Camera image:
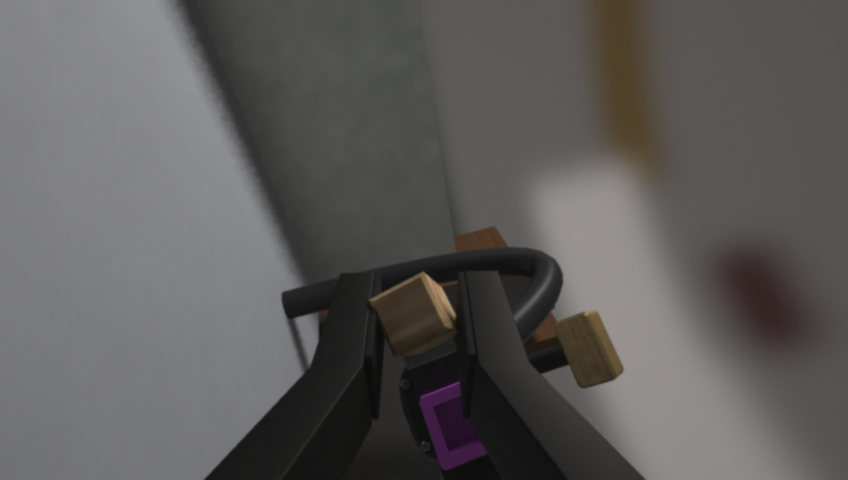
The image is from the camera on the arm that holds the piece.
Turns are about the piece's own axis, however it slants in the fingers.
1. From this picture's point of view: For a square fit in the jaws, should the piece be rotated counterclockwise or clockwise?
Clockwise
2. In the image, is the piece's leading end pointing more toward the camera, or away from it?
Away
